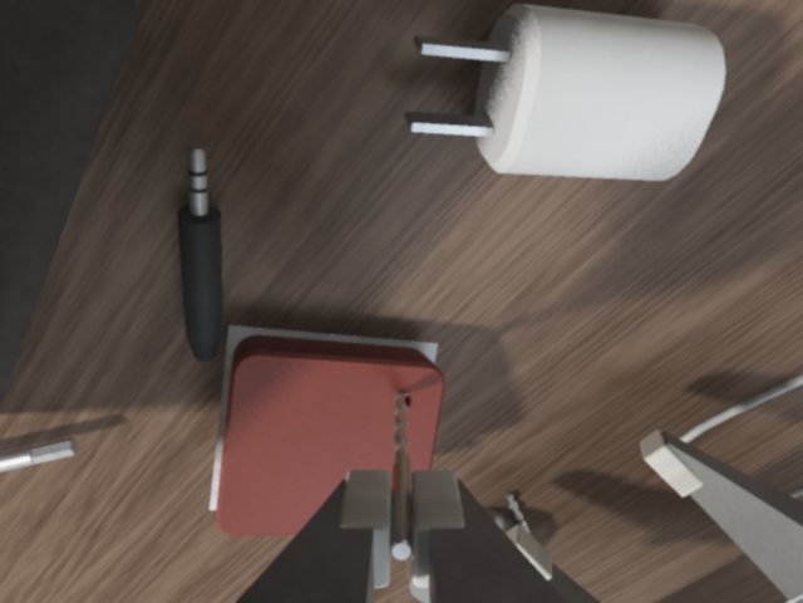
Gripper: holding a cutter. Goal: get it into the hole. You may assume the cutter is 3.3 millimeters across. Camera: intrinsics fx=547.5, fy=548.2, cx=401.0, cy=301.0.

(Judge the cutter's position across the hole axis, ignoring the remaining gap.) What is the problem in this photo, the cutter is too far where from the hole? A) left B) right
A
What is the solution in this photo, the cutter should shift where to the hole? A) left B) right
B
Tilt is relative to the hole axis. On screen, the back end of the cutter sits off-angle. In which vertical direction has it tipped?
Down
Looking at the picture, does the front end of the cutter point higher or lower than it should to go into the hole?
higher
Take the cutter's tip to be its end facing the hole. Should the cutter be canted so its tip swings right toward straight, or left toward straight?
Left
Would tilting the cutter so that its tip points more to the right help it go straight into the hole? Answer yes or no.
no
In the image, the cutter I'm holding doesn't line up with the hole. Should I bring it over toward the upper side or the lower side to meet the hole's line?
lower
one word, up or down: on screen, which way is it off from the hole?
up
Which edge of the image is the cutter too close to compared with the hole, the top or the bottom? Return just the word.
top
